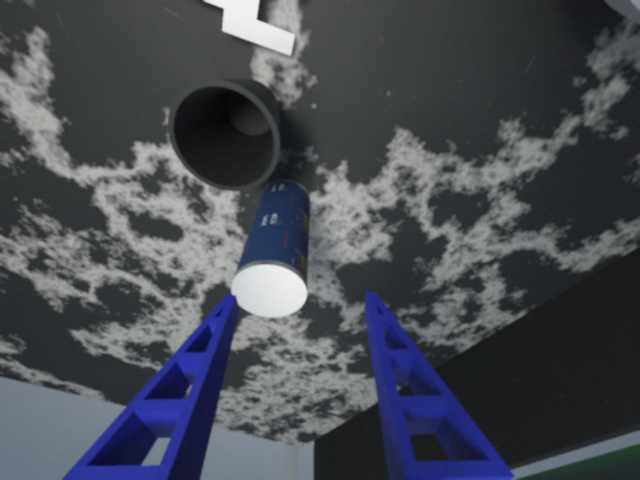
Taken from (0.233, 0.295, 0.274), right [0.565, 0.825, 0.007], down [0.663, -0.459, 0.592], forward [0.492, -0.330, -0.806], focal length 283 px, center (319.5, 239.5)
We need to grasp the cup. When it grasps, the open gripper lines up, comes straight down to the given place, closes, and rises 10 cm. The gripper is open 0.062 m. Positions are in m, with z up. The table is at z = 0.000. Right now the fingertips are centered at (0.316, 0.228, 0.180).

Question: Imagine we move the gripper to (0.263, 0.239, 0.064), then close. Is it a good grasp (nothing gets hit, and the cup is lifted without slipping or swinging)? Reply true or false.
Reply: true

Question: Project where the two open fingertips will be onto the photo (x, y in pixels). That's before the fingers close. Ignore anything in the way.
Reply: (233, 131) and (320, 129)

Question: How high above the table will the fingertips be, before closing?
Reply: 0.064 m

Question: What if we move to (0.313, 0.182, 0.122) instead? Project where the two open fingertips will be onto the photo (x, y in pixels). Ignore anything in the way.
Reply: (206, 261) and (294, 260)

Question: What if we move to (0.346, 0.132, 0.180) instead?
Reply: (163, 384) and (258, 383)

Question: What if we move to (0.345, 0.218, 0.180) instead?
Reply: (262, 338) and (375, 336)

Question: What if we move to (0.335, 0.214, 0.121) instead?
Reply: (261, 260) and (349, 259)

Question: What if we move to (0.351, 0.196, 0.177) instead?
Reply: (241, 352) and (345, 350)

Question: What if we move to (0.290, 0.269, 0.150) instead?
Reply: (275, 192) and (404, 189)

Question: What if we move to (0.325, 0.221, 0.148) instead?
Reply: (252, 273) and (354, 272)

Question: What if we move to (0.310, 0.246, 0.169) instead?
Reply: (262, 264) and (389, 262)
